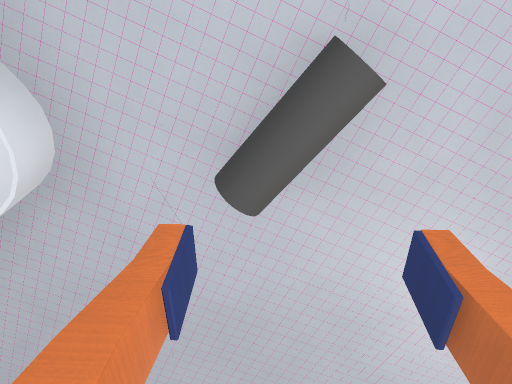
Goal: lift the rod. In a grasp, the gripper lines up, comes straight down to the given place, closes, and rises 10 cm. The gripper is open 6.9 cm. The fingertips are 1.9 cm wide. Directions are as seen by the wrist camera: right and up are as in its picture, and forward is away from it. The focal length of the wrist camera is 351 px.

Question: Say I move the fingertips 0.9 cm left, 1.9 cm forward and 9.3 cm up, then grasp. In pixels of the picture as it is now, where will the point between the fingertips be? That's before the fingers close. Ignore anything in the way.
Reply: (269, 0)

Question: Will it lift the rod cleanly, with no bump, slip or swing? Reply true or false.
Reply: false

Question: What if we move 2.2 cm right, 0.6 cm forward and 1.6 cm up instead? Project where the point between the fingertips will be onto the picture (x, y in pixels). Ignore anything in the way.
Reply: (361, 202)

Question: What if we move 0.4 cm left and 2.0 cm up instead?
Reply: (288, 190)

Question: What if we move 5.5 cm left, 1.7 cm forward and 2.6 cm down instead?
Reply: (147, 313)

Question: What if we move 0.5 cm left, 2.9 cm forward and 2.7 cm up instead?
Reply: (280, 173)

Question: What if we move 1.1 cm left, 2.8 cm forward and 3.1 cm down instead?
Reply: (264, 315)

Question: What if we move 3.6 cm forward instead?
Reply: (290, 237)

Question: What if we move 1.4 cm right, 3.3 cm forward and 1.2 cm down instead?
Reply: (323, 266)

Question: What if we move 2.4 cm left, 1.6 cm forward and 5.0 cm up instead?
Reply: (231, 110)
